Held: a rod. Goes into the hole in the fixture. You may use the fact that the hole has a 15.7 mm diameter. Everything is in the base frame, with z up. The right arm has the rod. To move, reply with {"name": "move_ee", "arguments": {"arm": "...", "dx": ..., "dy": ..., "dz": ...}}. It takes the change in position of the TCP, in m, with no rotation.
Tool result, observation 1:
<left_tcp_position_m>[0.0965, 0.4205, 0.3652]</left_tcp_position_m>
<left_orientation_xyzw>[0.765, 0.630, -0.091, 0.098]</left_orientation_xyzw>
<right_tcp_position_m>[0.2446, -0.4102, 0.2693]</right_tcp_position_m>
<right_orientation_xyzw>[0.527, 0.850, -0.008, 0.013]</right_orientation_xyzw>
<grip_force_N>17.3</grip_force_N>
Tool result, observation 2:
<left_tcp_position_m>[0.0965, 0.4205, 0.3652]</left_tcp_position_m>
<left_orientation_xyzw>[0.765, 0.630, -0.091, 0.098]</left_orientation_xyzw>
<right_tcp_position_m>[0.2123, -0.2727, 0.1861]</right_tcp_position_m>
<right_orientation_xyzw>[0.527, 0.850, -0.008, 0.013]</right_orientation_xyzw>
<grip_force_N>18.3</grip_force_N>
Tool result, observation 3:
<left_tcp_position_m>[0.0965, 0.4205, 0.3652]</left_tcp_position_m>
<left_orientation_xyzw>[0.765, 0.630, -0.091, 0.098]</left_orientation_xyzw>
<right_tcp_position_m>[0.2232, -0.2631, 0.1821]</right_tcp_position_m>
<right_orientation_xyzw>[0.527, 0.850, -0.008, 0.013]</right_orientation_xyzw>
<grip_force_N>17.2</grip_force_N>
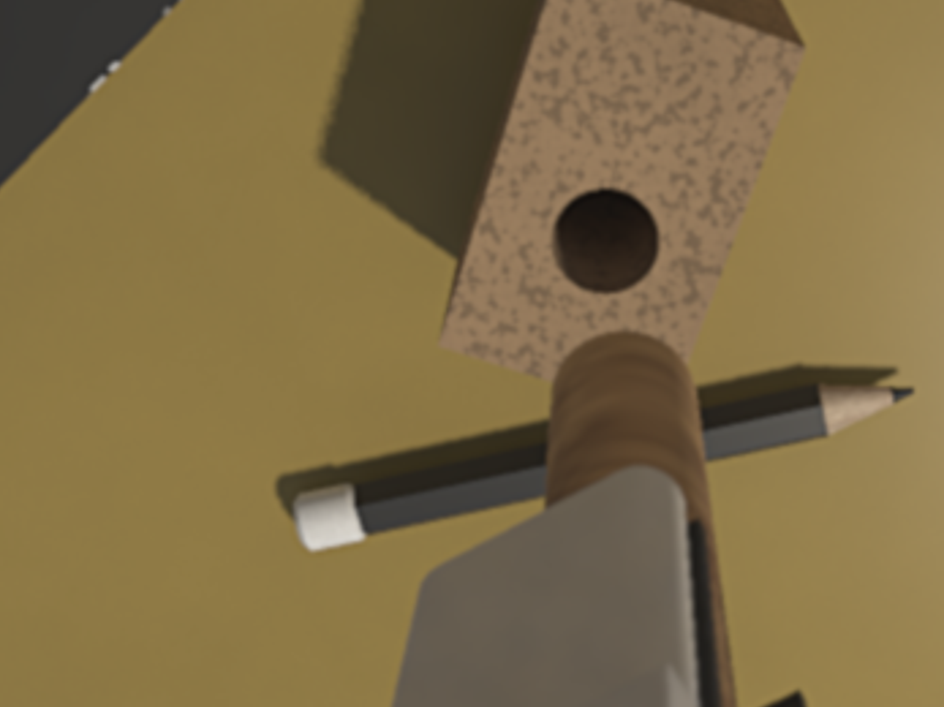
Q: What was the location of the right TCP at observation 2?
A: [0.2123, -0.2727, 0.1861]
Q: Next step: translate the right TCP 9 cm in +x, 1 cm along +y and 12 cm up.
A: {"name": "move_ee", "arguments": {"arm": "right", "dx": 0.0900, "dy": 0.0100, "dz": 0.1200}}
